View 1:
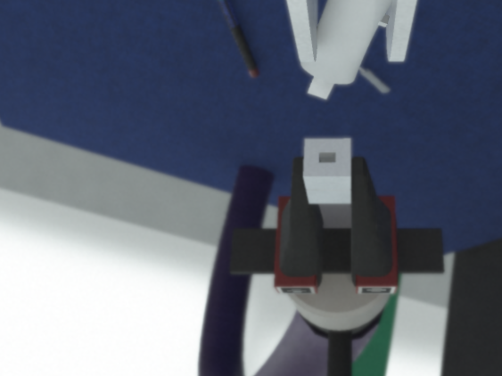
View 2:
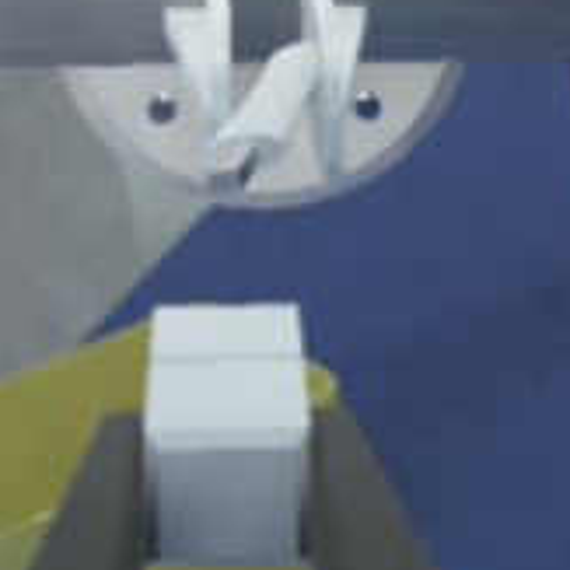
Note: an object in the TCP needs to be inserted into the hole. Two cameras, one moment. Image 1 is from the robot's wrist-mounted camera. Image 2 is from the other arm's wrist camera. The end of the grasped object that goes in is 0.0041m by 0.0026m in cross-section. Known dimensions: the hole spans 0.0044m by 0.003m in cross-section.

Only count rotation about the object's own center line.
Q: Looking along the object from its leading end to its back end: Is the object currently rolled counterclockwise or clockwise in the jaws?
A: counterclockwise
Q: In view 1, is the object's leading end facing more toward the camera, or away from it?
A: away
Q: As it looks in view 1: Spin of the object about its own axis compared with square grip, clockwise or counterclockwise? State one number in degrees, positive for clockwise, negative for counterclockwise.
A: 14
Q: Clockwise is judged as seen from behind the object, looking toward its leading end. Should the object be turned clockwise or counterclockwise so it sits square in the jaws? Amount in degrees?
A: 14 deg counterclockwise
